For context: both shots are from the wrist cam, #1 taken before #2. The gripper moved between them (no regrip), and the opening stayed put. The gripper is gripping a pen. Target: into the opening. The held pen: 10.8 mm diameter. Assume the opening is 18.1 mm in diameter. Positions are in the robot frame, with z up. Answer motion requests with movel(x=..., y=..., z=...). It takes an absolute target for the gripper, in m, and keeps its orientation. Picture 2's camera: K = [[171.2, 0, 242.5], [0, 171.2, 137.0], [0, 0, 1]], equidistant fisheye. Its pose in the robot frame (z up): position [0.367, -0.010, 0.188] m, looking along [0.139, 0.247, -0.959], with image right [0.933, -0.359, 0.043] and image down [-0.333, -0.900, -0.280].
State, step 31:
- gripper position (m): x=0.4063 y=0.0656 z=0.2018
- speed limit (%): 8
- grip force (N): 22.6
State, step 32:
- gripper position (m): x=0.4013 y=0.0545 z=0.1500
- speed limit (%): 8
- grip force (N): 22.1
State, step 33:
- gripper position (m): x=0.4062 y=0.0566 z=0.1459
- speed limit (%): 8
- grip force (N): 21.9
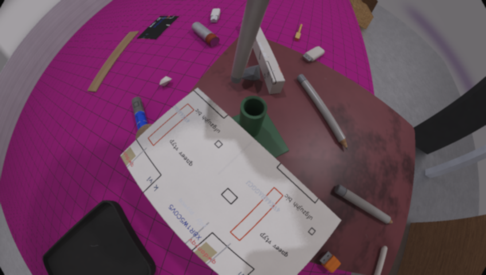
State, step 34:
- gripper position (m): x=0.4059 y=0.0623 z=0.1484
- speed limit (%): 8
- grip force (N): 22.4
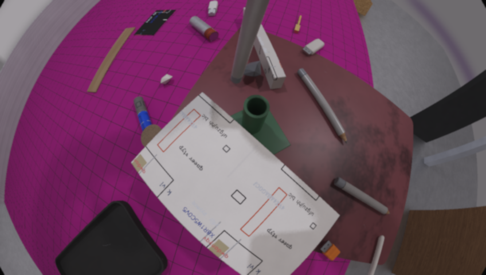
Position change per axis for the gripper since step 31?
x=-0.0004 y=-0.0033 z=-0.0534
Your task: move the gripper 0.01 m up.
movel(x=0.4059, y=0.0623, z=0.1584)
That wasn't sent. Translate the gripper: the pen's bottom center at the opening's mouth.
movel(x=0.4139, y=0.0292, z=0.1462)
